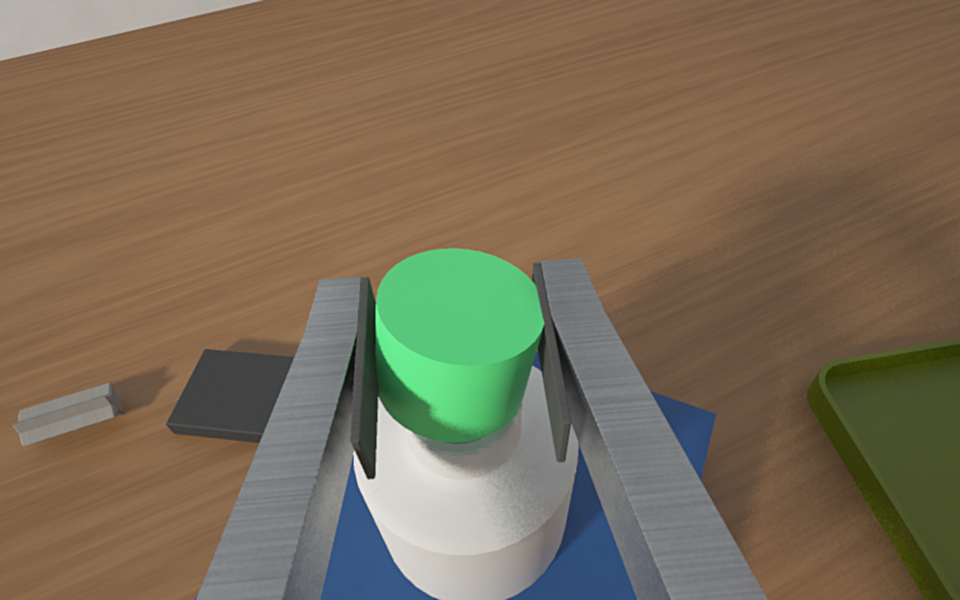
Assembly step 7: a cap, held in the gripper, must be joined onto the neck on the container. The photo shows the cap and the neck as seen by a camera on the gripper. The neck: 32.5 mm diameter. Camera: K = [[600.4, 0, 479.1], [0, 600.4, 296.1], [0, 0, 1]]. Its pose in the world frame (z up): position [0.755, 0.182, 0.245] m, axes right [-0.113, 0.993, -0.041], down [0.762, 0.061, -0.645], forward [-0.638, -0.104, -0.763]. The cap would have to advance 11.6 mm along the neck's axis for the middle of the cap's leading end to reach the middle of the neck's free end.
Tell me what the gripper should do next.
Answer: Swing the cap's top 10 deg left and 6 deg toward the camera, pivoting on its bottom. Move the cap 1.8 mm right and 1.7 mm away from the camera. Then guide it straight on.
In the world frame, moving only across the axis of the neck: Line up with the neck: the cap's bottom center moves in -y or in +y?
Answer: +y
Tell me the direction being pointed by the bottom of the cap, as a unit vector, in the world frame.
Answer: [0.14, -0.15, -0.98]
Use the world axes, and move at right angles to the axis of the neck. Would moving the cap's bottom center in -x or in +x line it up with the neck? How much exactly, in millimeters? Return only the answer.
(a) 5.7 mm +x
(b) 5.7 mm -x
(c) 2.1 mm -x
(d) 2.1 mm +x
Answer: c
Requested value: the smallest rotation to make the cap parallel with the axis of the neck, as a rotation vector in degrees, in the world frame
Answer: [9, 8, 0]
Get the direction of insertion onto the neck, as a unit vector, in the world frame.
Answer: [0.00, 0.00, -1.00]
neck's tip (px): (460, 396)
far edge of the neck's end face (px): (453, 348)
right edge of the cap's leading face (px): (522, 377)
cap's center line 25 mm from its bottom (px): (461, 305)
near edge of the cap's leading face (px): (460, 442)
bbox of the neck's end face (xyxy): [401, 348, 519, 452]
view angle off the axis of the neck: 31 deg
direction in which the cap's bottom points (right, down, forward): [-0.12, 0.73, 0.67]
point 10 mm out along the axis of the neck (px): (457, 376)
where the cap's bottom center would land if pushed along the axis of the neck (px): (454, 403)
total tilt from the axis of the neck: 12 deg
